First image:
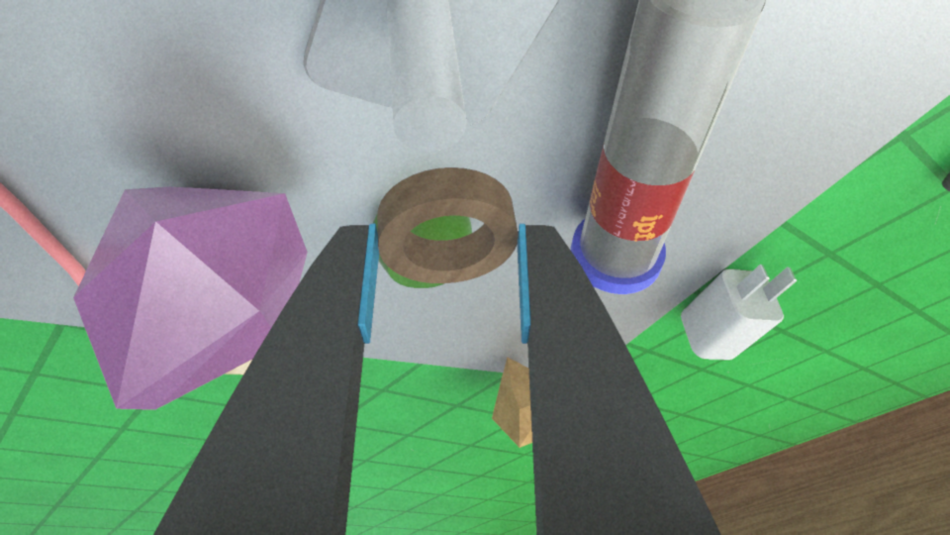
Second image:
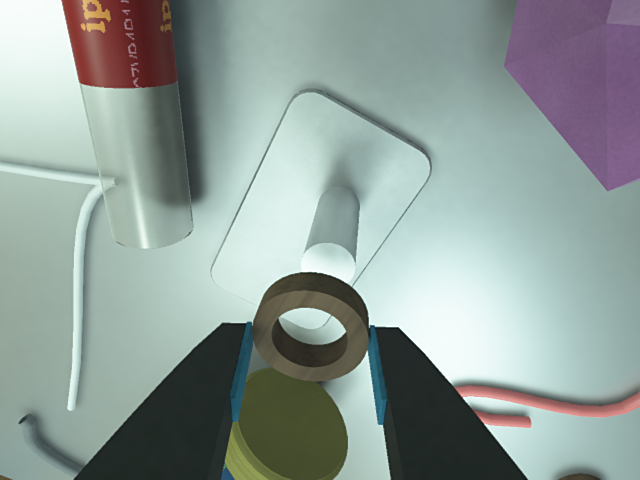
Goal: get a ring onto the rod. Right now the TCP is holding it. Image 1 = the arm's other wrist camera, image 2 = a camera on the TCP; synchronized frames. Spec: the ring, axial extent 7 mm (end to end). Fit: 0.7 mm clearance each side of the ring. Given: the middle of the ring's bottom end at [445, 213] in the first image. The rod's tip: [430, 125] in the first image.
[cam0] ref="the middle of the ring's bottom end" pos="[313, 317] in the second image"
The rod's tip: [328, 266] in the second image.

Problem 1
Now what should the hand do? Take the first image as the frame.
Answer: Shift the ring 1.0 mm to the left and 0.7 mm toward the viewer. Then guide it straight on.
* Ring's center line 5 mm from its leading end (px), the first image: [448, 235]
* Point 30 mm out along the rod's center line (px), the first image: [443, 249]
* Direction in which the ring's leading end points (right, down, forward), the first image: [-0.11, -0.82, 0.56]
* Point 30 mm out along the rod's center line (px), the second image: [313, 346]
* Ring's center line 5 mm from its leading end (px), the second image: [310, 332]
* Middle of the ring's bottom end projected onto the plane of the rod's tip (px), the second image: [324, 264]
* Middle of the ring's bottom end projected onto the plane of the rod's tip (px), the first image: [435, 127]
